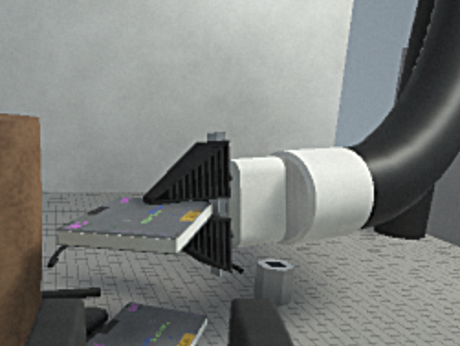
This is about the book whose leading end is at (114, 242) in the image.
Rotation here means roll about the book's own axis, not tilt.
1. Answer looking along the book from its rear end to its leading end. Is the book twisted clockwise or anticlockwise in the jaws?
anticlockwise

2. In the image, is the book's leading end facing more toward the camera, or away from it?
toward

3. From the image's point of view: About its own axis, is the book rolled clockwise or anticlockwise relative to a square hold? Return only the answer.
clockwise

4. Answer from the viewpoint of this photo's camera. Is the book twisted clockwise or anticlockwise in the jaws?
clockwise
